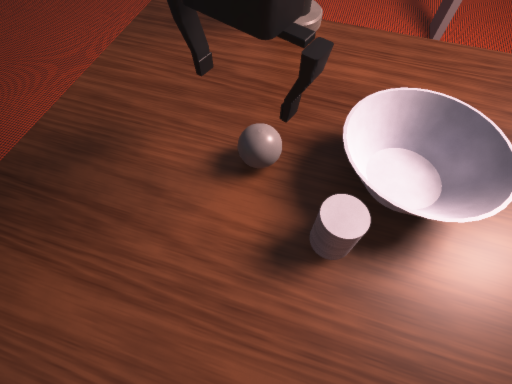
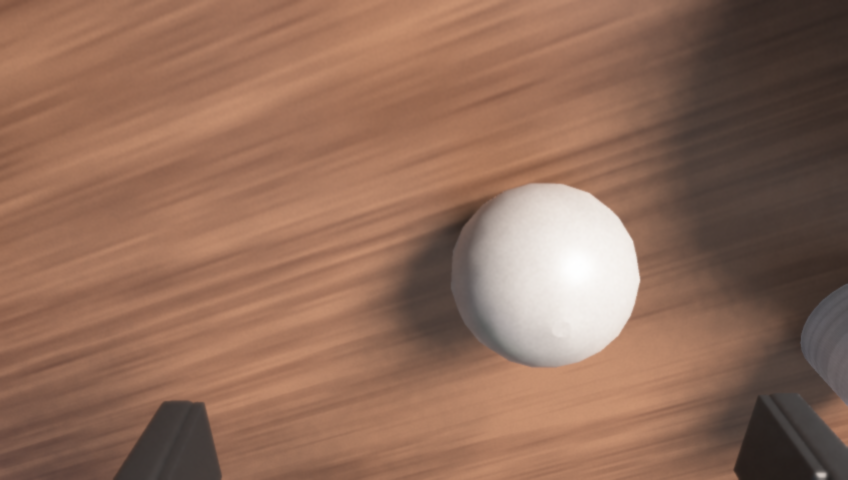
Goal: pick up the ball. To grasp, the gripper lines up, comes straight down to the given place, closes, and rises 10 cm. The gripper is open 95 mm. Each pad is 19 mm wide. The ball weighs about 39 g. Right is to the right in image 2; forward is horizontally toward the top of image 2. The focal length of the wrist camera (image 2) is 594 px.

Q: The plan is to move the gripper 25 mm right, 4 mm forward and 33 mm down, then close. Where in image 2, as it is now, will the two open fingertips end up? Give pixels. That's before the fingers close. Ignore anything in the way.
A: [367, 313] and [786, 308]

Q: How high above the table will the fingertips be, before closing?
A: 53 mm

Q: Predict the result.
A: The fingers miss it, and close on air.
